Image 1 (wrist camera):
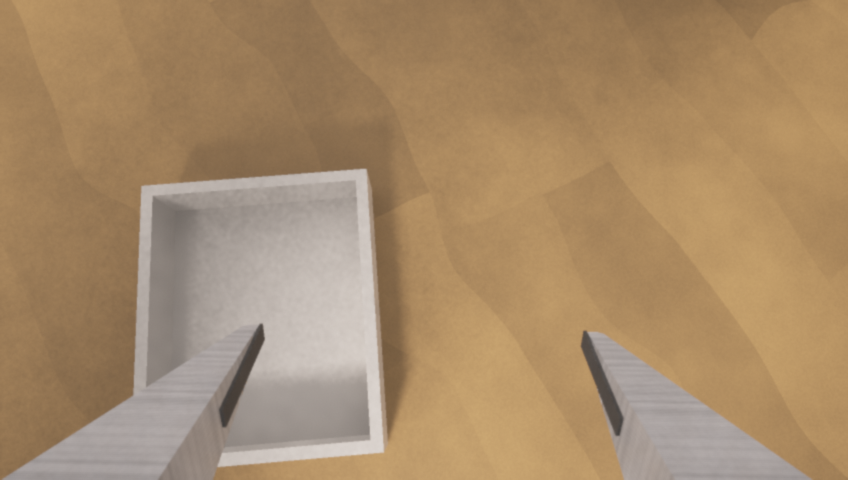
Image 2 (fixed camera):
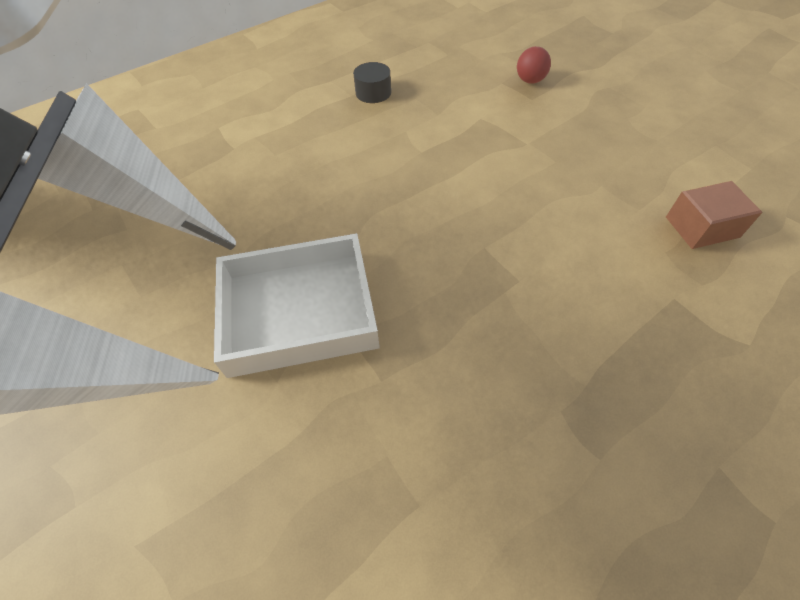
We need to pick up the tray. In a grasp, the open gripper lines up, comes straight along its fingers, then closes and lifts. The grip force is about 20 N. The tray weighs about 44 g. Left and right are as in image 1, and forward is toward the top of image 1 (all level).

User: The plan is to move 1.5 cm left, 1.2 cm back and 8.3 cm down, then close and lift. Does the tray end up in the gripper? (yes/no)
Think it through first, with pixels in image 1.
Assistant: Open fingertips: (284, 385) and (474, 389)
Their height above the table: 1.1 cm
Way in: clear.
The fingers overlap it by 1.6 cm from their tips.
Width at the pads: 0.4 cm
Once gripped, the pads press on it head-on.
Weight: about 44 g
Center of mass: (267, 316)
The pads can hold that.
Answer: yes

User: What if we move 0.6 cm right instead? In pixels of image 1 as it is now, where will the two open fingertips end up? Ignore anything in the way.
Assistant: (294, 331) and (611, 338)

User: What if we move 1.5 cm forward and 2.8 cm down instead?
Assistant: (297, 280) and (548, 285)

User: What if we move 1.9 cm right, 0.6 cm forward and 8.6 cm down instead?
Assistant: (383, 333) and (566, 337)
